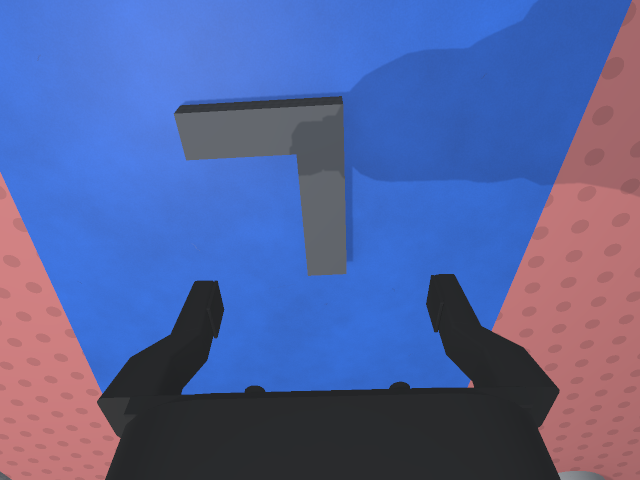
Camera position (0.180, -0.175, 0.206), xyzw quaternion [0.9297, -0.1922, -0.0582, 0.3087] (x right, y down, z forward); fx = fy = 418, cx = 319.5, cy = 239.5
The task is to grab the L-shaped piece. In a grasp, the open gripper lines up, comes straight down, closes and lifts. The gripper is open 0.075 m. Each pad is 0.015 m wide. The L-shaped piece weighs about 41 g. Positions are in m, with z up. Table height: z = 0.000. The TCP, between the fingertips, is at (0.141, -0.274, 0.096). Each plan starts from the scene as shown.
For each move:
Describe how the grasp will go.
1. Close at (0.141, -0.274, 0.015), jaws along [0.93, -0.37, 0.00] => The fingers miss it, and close on air.
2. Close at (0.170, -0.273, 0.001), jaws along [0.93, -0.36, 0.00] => A finger hits the L-shaped piece on the way in.
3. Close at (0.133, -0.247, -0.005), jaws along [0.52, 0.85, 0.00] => A finger hits the table on the way in.
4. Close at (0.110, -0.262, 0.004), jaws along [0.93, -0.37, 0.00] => A finger hits the L-shaped piece on the way in.
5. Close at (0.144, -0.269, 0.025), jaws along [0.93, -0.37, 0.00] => The fingers miss it, and close on air.
